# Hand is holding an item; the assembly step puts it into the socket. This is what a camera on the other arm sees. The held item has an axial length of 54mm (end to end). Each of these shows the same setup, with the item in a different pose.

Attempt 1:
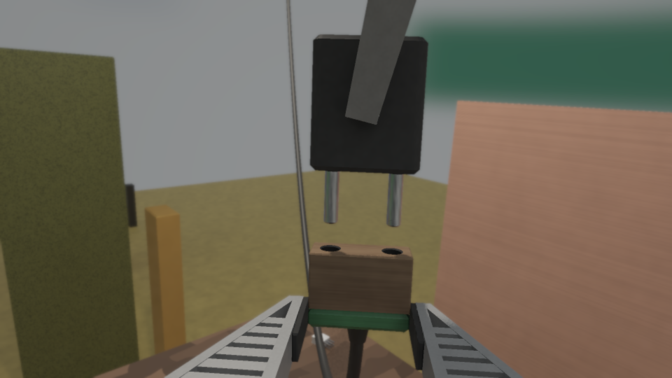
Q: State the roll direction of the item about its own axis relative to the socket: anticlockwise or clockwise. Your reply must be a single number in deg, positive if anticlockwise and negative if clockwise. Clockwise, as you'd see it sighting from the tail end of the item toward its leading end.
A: 0
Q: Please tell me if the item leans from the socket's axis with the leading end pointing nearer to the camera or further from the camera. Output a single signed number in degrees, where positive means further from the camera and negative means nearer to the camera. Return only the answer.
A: -1
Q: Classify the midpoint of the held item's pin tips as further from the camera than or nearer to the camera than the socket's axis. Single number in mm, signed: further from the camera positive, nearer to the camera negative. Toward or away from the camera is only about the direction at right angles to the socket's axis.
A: 0
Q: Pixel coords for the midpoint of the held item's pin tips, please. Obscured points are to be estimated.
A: (361, 224)
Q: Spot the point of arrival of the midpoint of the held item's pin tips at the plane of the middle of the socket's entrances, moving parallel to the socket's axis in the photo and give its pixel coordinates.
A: (360, 249)
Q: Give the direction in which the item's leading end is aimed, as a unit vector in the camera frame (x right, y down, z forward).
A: [-0.04, 0.99, 0.15]

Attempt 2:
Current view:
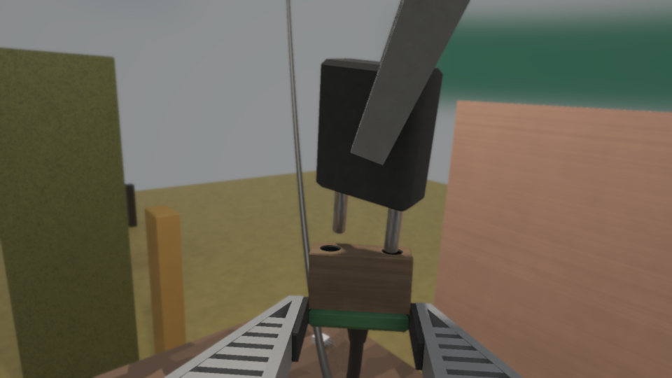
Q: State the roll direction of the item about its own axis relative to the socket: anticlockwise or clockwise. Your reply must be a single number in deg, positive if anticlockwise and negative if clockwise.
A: -30
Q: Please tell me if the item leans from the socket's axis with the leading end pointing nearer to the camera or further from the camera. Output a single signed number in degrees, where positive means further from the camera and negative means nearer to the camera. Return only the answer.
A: 12
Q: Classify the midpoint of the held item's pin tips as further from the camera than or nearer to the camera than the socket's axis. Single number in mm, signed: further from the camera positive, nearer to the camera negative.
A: 4
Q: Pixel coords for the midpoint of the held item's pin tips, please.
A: (363, 240)
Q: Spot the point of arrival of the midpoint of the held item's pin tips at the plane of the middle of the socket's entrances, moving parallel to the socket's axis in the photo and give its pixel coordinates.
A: (363, 246)
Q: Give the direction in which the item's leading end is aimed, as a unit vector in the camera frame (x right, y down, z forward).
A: [-0.06, 0.93, 0.37]

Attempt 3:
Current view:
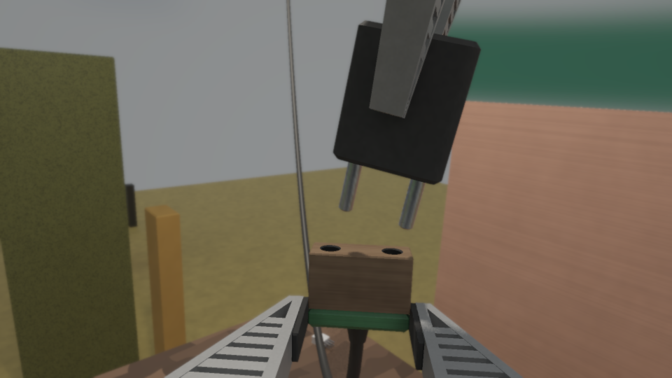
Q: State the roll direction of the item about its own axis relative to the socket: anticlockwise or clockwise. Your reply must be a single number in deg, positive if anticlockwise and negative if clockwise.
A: -11
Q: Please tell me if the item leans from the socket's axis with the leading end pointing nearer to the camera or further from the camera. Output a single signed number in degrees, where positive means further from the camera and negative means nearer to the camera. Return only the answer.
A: 9
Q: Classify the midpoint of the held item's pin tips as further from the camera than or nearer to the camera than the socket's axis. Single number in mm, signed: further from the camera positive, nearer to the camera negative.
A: 1
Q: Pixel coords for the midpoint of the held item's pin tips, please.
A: (374, 218)
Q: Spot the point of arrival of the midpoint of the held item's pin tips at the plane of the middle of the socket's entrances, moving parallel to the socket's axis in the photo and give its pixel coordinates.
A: (373, 249)
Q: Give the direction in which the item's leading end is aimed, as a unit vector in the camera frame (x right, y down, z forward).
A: [-0.20, 0.93, 0.32]

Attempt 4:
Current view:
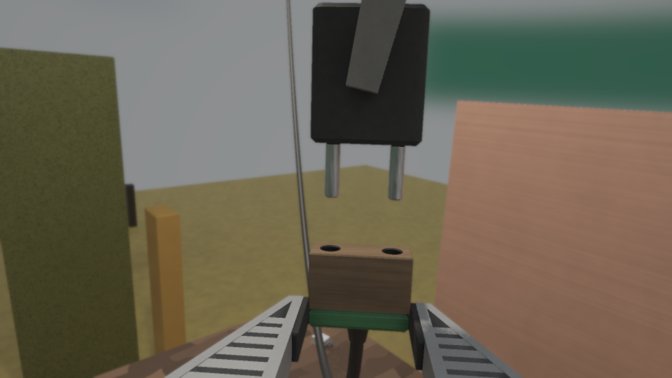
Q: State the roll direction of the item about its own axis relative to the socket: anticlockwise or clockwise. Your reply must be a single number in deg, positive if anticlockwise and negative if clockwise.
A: 0
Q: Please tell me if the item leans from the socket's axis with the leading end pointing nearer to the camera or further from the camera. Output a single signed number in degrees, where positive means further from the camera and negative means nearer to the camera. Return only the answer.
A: 0
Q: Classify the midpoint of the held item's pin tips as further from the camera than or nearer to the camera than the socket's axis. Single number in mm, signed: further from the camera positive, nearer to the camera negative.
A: 0
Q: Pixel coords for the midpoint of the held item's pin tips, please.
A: (363, 198)
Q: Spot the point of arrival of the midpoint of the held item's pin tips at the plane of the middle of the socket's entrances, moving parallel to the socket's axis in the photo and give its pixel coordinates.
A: (361, 249)
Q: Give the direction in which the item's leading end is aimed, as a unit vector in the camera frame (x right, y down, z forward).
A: [-0.03, 0.99, 0.16]

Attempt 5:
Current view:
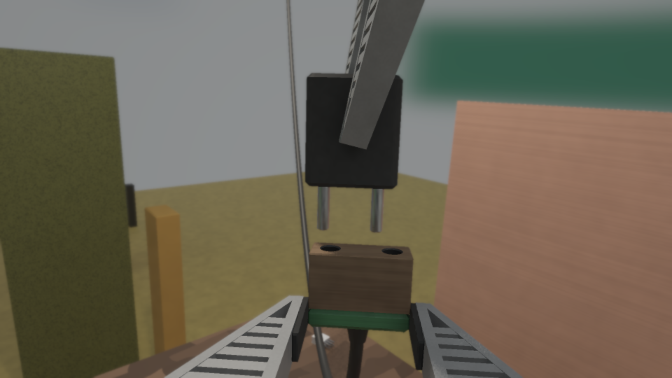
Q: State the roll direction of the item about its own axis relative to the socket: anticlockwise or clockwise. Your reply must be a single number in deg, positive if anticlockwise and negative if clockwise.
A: 1
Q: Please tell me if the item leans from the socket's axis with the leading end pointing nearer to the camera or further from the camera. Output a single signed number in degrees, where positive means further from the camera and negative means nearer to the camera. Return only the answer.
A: 0
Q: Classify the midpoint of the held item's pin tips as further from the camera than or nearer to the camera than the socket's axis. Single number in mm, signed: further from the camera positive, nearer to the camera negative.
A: 20
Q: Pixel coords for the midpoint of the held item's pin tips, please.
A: (349, 230)
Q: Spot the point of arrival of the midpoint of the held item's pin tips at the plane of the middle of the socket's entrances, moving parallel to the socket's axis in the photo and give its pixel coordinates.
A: (349, 231)
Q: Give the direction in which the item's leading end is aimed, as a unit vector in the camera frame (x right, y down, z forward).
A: [-0.03, 0.99, 0.16]

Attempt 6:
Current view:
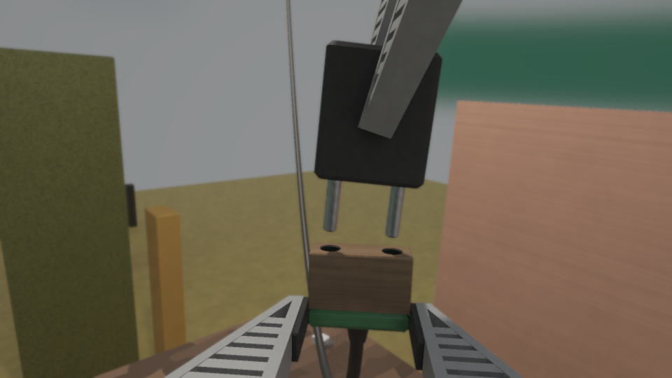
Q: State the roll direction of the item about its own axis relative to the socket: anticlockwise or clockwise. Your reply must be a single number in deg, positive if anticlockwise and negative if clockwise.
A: 5
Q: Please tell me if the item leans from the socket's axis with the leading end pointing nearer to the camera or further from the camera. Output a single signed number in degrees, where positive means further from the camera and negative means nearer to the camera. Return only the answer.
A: 1
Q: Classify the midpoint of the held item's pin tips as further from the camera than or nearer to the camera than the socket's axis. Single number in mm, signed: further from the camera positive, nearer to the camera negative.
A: 0
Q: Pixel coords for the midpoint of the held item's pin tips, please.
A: (360, 233)
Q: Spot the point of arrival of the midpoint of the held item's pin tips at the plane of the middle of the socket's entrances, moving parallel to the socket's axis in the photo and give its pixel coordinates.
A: (359, 250)
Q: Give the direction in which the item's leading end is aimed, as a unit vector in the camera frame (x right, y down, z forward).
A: [-0.11, 0.98, 0.19]

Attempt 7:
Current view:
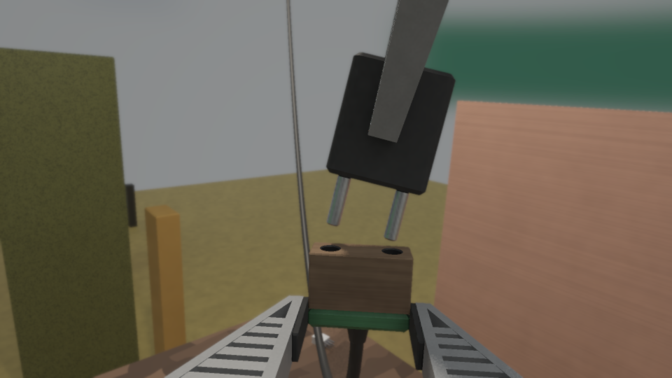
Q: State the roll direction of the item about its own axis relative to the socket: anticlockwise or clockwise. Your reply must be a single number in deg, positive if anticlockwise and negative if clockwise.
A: 0
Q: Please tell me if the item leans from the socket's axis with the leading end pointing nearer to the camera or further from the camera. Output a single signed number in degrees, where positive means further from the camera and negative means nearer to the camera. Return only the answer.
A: -5
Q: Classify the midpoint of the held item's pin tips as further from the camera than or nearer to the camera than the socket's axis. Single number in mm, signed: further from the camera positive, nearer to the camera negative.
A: 7
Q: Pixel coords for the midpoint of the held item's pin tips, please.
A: (361, 232)
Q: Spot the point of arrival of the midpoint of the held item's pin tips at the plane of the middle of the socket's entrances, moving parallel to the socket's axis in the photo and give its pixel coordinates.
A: (360, 243)
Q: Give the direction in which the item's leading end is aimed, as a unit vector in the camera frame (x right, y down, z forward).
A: [-0.24, 0.97, 0.08]

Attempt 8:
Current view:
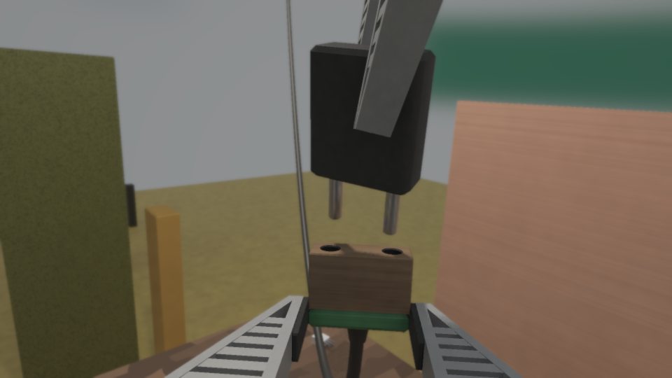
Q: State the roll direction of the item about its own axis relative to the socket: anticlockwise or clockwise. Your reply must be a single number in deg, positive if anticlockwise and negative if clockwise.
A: -23
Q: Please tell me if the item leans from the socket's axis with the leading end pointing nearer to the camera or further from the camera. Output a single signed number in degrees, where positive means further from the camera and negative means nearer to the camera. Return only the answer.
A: 16
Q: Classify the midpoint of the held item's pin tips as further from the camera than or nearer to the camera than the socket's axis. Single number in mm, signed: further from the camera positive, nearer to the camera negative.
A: 6
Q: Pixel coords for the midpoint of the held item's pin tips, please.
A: (361, 224)
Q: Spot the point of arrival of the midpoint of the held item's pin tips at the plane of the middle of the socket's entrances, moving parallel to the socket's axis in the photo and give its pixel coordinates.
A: (360, 244)
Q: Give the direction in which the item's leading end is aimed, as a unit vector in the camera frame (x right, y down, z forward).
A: [-0.03, 0.90, 0.43]
